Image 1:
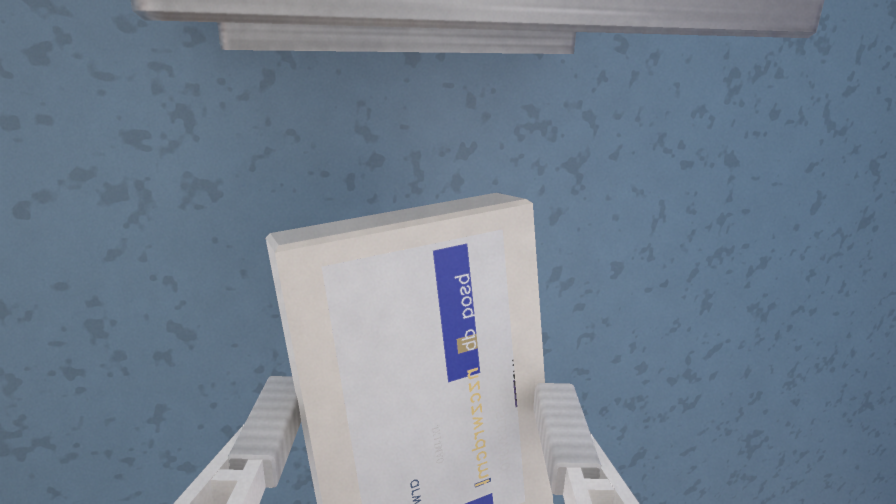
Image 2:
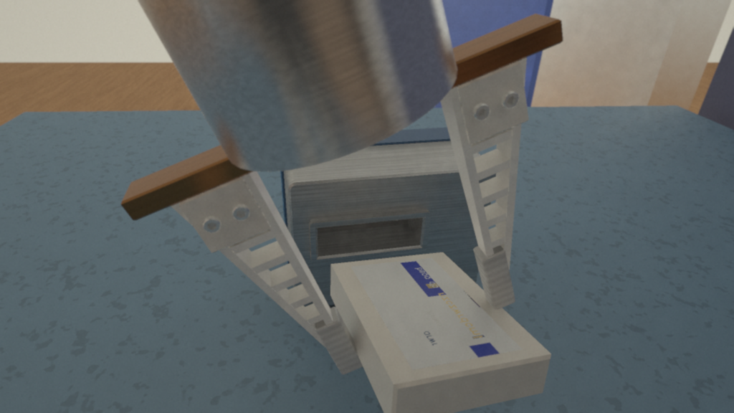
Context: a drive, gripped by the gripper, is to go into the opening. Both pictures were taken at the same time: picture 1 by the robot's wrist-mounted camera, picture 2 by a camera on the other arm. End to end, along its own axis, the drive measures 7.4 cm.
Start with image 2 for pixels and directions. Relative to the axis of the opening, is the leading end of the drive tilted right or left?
Left
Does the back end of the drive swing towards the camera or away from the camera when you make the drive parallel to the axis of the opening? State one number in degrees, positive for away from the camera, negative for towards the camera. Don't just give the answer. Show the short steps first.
Leading end at (387, 272)
50 mm back along its center line: (438, 341)
If it were straight, that would be at (425, 361)
The difference has a component of 11.4 px towards the camera
At about 1.92 px/mm, that's 11.4 / 1.92 = 5.9 mm
Its back end leans asin(5.9 / 50) = 7° that way, so its leading end points away from the camera
Final answer: +7
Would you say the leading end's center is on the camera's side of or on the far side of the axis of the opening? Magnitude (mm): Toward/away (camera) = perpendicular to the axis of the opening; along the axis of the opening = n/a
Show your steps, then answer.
Image 2: leading end at (387, 272), opening at (371, 238)
Image 1: leading end at (401, 215), opening at (398, 49)
Let g be the gap along the axis, d the offset away from image 2's camera, and s the offset to the right in image 2
s ≈ 0.7 mm
In image 2 it looks 16.3 mm out along the axis: 0.59 g + 0.8 d = 16.3
In image 1 it looks 30.9 mm out along the axis: 1.0 g - 0.04 d = 30.9
Solving: g = 30.8 mm, d = -2.3 mm
Final answer: 2.3 mm to the camera's side
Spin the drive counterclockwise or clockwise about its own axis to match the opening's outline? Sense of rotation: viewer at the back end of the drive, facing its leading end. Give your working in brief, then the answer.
Across its leading end, its midline runs from (332, 278) to (438, 266)
Matched to the opening, that would run from (332, 281) to (438, 263)
So it's rolled about 4° clockwise
Final answer: Counterclockwise
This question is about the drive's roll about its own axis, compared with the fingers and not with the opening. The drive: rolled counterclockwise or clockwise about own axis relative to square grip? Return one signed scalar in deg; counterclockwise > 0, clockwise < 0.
-24
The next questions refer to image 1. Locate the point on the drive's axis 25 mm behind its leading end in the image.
(416, 332)
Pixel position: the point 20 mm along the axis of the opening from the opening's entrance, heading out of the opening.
(398, 158)
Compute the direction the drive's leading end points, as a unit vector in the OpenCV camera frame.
[-0.11, -0.96, -0.26]
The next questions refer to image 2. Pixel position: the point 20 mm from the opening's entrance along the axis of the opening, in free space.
(381, 262)
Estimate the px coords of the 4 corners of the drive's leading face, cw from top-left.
(332, 264), (439, 253), (437, 278), (332, 291)
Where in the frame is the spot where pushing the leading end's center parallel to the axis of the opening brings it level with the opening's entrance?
(370, 233)
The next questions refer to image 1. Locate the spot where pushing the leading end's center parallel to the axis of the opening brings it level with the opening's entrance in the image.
(401, 49)
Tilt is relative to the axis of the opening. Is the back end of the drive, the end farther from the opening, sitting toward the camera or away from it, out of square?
Toward the camera
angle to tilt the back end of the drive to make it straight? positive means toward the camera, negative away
-8°
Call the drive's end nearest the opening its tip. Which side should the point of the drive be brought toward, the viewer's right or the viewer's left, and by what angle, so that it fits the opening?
The viewer's right, 7°
